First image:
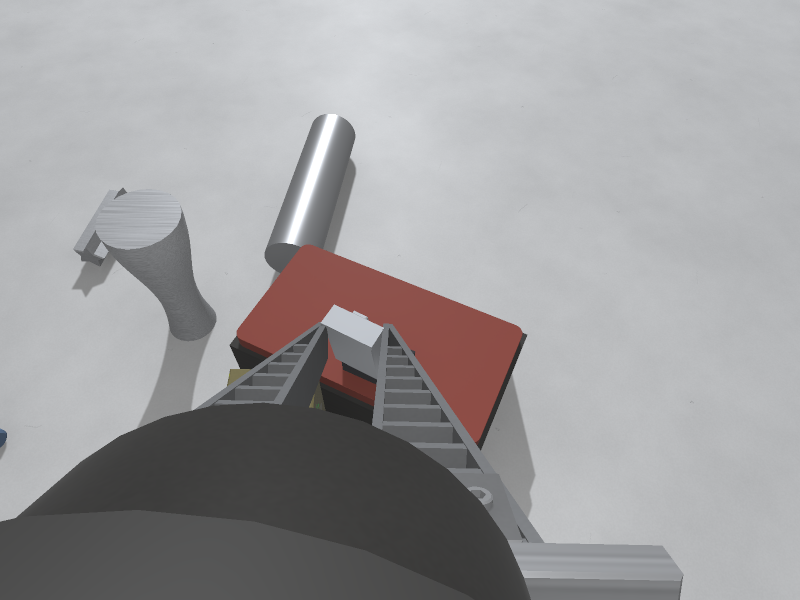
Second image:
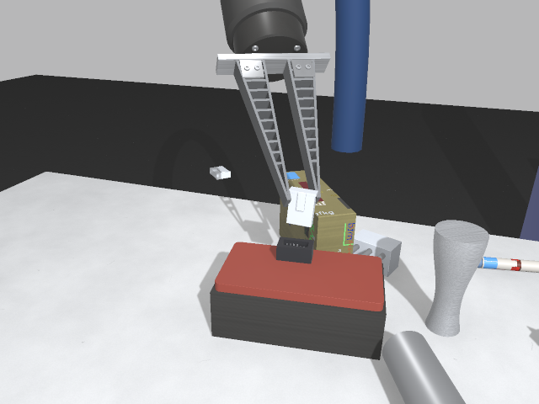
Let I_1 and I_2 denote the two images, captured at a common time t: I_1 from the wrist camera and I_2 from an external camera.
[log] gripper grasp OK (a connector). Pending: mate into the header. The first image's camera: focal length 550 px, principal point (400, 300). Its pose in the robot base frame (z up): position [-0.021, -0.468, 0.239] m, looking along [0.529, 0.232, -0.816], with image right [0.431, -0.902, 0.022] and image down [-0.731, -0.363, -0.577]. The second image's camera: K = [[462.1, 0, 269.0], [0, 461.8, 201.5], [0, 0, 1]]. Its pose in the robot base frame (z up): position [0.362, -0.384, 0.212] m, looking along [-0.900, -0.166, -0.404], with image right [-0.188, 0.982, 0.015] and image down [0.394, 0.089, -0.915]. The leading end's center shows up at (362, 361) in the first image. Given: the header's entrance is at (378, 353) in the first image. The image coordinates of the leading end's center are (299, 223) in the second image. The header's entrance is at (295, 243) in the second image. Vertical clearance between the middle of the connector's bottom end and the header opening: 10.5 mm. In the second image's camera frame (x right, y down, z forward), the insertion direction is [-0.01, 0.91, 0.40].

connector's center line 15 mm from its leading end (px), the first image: (356, 341)
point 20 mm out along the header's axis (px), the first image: (377, 325)
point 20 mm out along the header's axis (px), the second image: (296, 218)
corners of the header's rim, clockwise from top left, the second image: (283, 239), (308, 242), (307, 247), (282, 244)
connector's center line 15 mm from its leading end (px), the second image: (301, 204)
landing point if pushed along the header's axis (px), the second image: (298, 236)
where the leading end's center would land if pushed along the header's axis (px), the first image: (362, 374)

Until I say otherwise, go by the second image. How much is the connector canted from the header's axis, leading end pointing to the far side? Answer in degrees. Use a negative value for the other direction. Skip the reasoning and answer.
-4

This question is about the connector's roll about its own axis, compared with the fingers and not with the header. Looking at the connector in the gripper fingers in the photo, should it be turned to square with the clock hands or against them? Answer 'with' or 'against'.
against

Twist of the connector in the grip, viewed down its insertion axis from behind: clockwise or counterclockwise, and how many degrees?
Clockwise 29°

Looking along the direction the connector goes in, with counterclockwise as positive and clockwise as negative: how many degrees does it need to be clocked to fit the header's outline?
4°

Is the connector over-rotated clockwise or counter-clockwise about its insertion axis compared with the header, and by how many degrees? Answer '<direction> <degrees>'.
clockwise 4

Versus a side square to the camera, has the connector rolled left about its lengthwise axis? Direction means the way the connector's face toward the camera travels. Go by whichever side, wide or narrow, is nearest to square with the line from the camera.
yes

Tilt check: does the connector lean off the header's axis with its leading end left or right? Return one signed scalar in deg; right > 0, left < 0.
-4

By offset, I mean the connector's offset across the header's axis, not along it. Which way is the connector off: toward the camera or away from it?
Away from the camera, 10.6 mm.

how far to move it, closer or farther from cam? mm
closer, 10.6 mm

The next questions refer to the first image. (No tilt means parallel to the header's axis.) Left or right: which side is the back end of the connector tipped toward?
Left

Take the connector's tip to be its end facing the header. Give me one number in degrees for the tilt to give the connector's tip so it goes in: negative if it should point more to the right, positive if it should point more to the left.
+5°

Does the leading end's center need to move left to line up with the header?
no
